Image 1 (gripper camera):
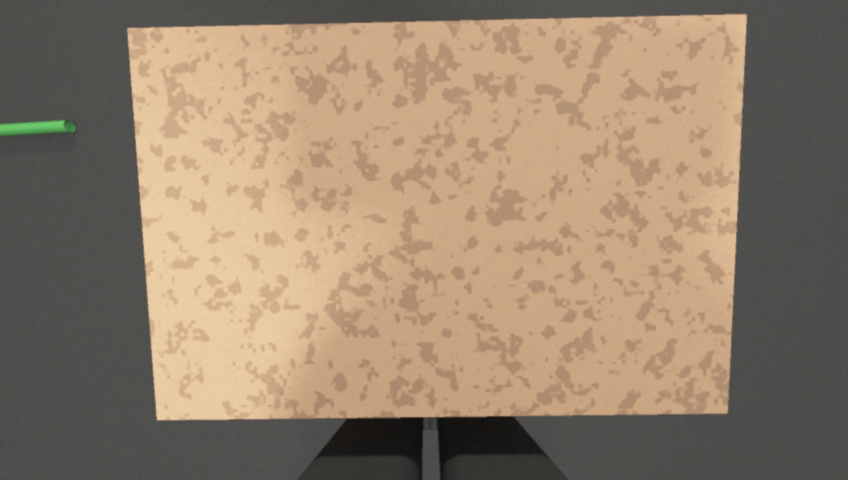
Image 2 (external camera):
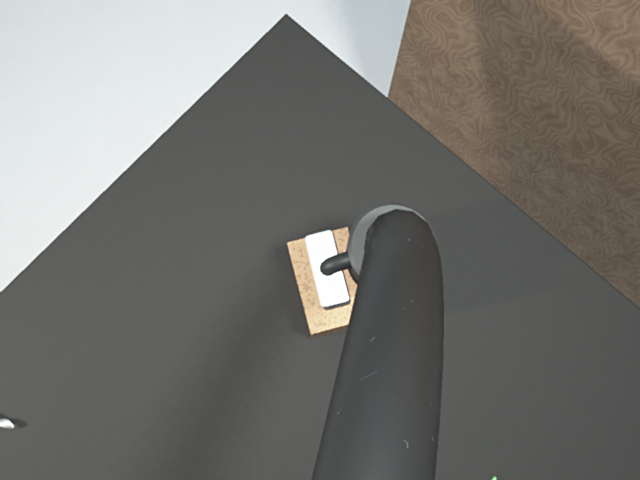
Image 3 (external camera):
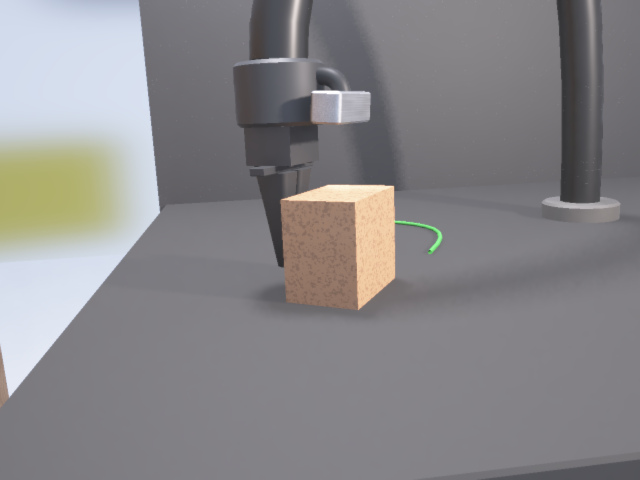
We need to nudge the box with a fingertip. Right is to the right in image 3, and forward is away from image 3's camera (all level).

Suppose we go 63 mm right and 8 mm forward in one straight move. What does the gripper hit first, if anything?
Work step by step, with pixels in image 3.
Path of the gripper's tip: [289, 265] to [363, 260]
Height above the table: 16 mm to 16 mm
After 10 mm, a finger hits the box at [320, 187].
Answer: The box
